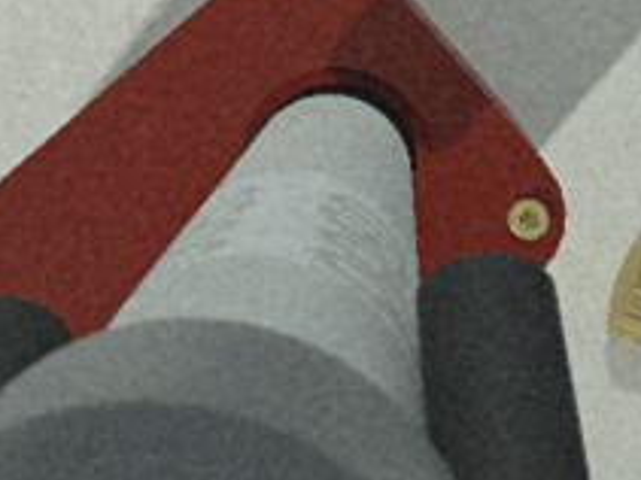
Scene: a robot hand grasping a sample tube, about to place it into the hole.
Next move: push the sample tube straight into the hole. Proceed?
Yes. It's lined up and straight, so guide it straight in.
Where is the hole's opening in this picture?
(336, 164)
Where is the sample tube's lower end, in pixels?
(330, 174)
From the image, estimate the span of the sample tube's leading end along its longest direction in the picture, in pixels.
146 px
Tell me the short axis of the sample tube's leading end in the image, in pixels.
143 px
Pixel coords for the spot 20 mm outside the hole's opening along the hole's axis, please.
(327, 193)
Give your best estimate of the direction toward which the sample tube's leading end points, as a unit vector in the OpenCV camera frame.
[0.09, 0.03, 1.00]
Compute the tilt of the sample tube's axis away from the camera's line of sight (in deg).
9 deg
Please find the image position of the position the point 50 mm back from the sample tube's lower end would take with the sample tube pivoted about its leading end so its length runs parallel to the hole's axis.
(295, 275)
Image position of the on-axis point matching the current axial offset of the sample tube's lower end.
(333, 174)
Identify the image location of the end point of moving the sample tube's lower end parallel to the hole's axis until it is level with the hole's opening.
(333, 165)
